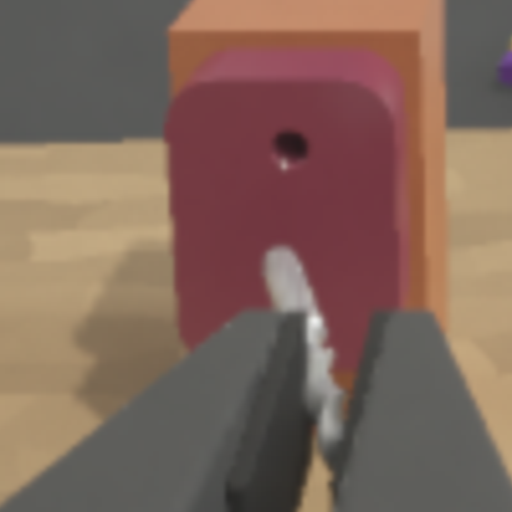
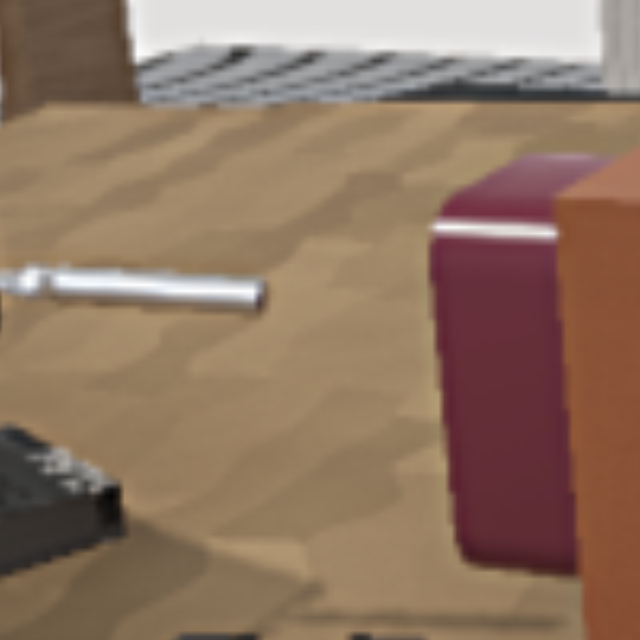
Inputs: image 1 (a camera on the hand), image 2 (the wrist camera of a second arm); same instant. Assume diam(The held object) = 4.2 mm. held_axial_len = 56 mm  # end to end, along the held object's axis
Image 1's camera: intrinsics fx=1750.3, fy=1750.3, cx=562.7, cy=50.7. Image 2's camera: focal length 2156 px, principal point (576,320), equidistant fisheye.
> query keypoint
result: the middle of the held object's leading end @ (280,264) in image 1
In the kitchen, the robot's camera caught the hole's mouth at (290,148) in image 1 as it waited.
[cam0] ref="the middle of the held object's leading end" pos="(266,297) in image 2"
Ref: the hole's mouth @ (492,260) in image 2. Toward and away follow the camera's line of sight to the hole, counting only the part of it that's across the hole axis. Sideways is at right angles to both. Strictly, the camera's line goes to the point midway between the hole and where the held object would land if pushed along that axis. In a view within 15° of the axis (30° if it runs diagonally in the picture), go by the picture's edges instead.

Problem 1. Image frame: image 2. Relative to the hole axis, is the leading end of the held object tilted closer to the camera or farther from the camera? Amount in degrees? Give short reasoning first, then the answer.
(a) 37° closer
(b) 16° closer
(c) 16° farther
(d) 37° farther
Leading end at (266,297)
30 mm back along its center line: (20,282)
If it were straight, that would be at (55,283)
The difference has a component of 42.6 px closer to the camera
At about 5.27 px/mm, that's 42.6 / 5.27 = 8.1 mm
Its tail end leans asin(8.1 / 30) = 16° that way, so its leading end points farther from the camera
So: c
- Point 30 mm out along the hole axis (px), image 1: (250,233)
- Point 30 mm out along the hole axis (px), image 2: (254,247)
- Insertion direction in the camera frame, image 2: [0.91, 0.06, -0.41]
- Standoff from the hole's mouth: 27.4 mm
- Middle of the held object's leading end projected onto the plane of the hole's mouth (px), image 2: (484,312)
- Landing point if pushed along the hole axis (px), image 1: (312,183)
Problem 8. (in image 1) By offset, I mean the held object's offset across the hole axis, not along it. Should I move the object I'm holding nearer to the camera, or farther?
I should move it nearer.
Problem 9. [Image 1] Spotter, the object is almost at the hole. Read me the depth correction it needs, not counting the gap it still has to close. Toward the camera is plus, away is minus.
+3.4 mm
